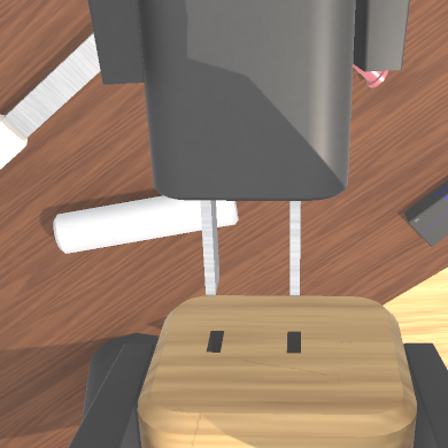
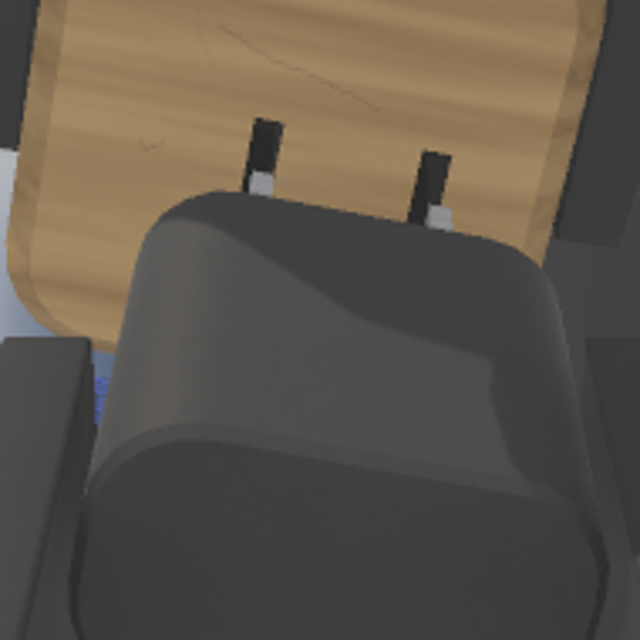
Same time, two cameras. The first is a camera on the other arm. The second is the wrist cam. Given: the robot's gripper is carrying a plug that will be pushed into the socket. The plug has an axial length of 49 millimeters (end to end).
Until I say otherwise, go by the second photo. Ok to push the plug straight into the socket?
Yes. It's lined up and straight, so push it straight in.
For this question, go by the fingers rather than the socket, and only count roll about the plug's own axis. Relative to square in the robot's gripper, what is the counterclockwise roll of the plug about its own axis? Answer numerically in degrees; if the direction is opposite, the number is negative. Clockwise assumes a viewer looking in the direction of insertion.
-11
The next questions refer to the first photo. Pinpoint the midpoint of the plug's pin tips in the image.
x=253, y=288
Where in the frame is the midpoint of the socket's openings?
x=254, y=341
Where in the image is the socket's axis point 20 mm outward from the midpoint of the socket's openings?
x=252, y=224
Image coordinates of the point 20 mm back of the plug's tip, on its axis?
x=250, y=160
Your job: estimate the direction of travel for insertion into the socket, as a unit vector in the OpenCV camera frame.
[0.01, 0.87, 0.50]
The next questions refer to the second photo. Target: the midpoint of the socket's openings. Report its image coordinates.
x=344, y=179
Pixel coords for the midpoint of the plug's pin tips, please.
x=343, y=228
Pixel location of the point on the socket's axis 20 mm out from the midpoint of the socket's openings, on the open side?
x=342, y=290
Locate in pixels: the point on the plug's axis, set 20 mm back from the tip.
x=341, y=350
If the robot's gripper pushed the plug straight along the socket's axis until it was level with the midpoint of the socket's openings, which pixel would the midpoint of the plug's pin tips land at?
x=344, y=177
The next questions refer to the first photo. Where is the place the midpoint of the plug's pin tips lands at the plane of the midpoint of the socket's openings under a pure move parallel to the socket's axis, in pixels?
x=255, y=342
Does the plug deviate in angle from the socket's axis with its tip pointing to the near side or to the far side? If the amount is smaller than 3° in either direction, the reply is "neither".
neither
